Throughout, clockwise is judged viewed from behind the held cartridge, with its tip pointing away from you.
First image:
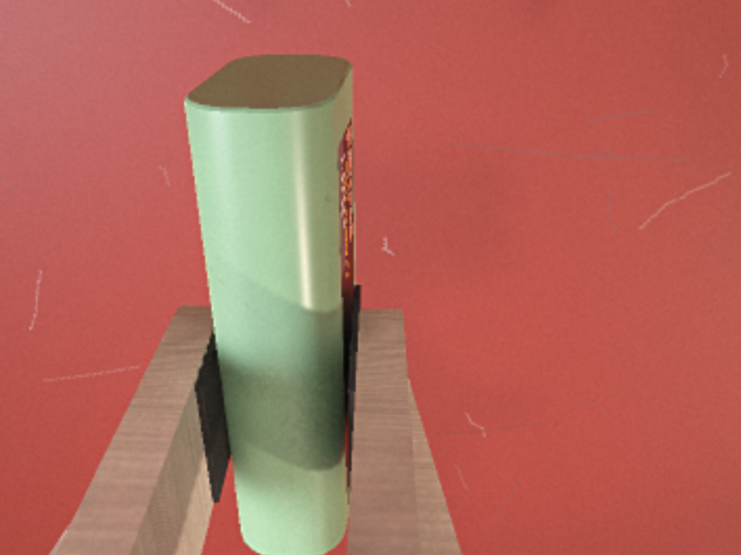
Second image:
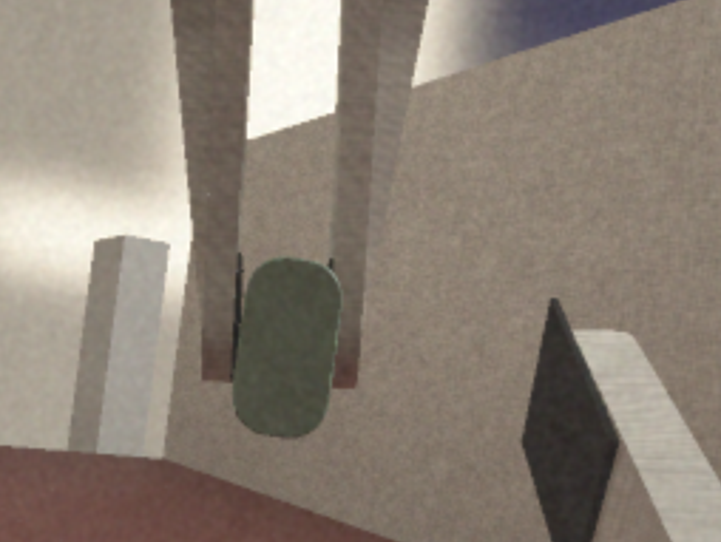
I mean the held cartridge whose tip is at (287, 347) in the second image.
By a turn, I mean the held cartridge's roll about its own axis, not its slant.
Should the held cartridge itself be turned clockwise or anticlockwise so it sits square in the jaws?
Clockwise
